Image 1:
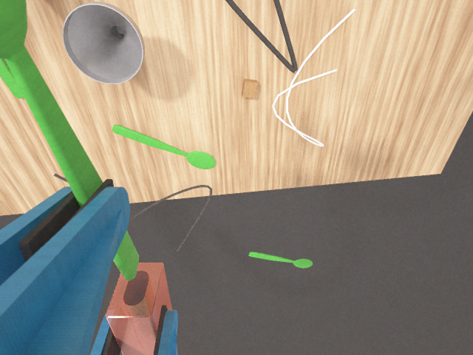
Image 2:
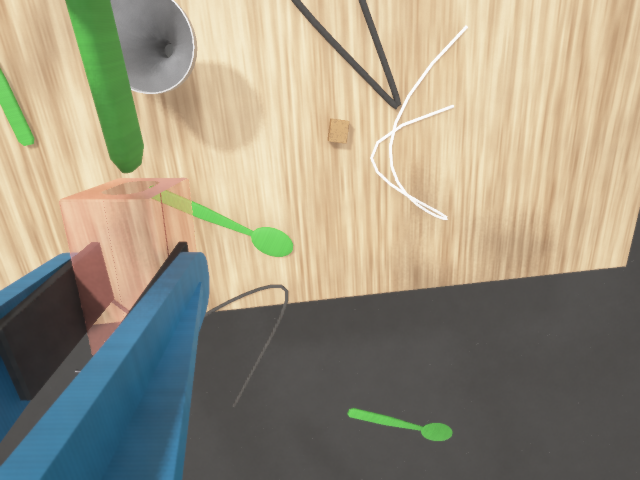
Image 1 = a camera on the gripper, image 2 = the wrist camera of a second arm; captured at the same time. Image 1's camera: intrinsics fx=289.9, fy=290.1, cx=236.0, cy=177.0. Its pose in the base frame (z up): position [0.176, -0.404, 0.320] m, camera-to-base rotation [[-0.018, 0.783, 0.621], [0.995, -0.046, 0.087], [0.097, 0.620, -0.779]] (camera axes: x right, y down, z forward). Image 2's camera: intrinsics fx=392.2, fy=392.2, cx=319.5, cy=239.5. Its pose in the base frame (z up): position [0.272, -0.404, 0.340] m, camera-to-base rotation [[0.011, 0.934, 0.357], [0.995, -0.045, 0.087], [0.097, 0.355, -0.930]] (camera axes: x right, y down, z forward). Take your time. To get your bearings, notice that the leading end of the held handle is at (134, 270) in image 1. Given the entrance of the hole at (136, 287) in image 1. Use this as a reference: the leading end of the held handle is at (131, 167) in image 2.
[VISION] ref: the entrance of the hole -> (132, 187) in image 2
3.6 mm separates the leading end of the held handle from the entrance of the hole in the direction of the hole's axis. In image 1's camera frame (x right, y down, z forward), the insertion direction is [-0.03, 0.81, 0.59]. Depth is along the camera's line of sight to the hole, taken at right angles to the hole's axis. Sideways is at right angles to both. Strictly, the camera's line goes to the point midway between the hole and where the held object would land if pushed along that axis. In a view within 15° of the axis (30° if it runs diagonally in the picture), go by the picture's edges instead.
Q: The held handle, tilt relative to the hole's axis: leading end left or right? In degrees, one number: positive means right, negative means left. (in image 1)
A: 6
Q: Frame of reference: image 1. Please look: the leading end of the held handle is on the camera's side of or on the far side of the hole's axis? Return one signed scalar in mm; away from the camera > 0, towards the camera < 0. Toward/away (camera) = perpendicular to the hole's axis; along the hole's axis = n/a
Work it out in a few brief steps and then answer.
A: Image 1: leading end at (134, 270), hole at (136, 287)
Image 2: leading end at (131, 167), hole at (132, 187)
Let g be the gap along the axis, d the offset away from image 1's camera, and s the offset to the right in image 1
s ≈ 0.8 mm
In image 1 it looks 7.1 mm out along the axis: 0.6 g + 0.8 d = 7.1
In image 2 it looks 4.6 mm out along the axis: 0.99 g + 0.17 d + 0.01 s = 4.6
Solving: g = 3.6 mm, d = 6.2 mm
Answer: 6.2
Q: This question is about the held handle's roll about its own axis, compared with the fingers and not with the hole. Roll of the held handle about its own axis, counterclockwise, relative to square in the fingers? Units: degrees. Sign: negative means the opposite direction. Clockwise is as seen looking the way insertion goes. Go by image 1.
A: 0
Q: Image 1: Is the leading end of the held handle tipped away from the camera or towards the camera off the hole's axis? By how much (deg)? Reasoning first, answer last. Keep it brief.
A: Leading end at (134, 270)
50 mm back along its center line: (96, 201)
If it were straight, that would be at (107, 179)
The difference has a component of 15.7 px towards the camera
At about 1.76 px/mm, that's 15.7 / 1.76 = 8.9 mm
Its rear end leans asin(8.9 / 50) = 10° that way, so its leading end points away from the camera
Answer: 10 deg away
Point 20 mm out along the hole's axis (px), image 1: (127, 257)
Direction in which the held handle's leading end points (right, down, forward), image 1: [-0.02, 0.67, 0.74]
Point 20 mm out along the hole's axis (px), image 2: (118, 94)
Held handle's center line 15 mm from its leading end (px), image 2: (115, 103)
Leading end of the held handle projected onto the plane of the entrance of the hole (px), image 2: (134, 182)
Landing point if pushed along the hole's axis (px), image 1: (135, 275)
